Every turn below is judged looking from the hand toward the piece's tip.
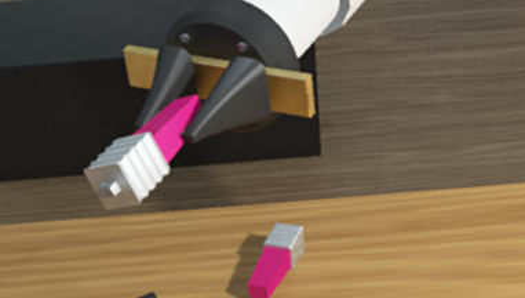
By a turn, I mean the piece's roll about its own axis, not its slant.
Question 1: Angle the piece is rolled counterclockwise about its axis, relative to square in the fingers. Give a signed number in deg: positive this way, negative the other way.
-22
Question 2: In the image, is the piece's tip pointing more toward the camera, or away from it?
Toward
